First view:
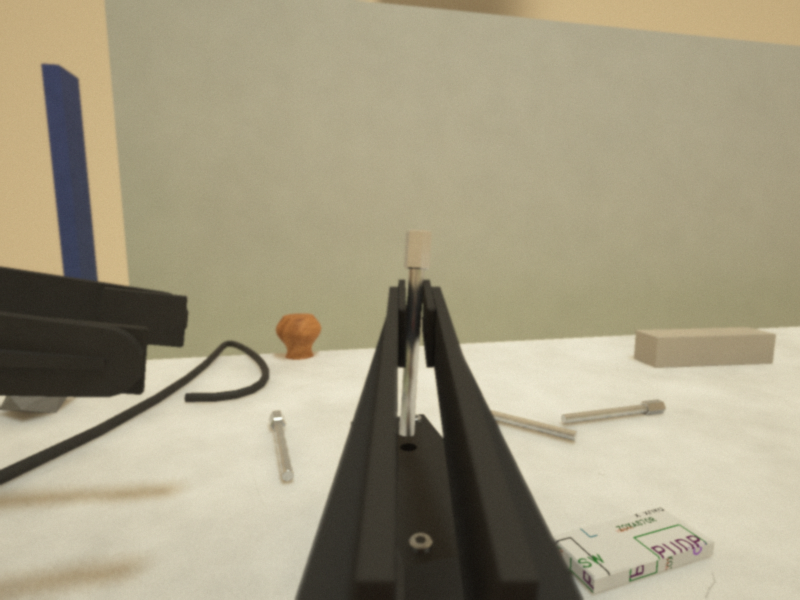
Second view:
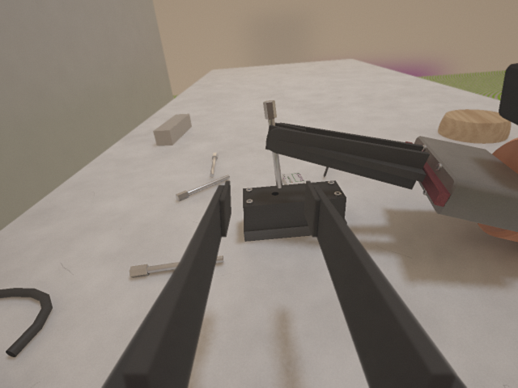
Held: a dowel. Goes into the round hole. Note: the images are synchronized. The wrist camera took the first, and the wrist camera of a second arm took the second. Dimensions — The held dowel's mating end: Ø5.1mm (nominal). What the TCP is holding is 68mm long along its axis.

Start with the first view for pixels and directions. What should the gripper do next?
Swing the dowel's rear end 3 degrees left and 5 degrees to the near side, pivoting on its tip. Shift the dowel 0.6 mm right and 4.0 mm to the far side. Then guide it straight in.
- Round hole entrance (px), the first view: [408, 447]
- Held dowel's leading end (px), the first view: [406, 434]
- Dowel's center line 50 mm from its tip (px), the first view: [415, 285]
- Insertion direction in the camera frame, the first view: [0.00, 0.99, 0.14]
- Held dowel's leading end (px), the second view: [279, 187]
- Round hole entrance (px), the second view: [275, 193]
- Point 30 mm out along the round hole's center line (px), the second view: [273, 160]
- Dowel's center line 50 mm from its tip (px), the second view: [272, 126]
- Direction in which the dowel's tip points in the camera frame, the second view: [0.14, 0.90, 0.42]
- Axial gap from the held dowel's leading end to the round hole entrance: 6.6 mm
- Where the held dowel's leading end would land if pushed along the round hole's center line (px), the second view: [279, 194]
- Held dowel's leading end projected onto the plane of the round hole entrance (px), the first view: [406, 452]
